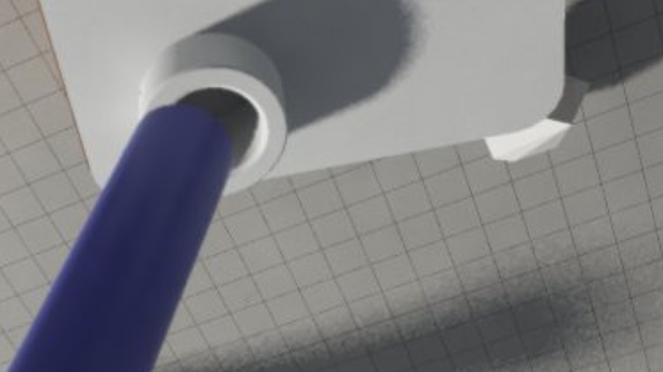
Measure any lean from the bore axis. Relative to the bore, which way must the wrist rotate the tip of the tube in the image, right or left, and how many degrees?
Left, 15 degrees

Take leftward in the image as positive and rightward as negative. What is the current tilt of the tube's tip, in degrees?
-15°

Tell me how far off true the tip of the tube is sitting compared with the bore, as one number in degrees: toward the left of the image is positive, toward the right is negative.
-15°

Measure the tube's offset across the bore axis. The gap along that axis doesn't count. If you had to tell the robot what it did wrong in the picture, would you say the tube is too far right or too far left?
I'd say it's too far left.

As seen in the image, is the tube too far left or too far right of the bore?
Too far left

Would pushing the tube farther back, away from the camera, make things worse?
No

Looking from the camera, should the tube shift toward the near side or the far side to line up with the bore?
Far side
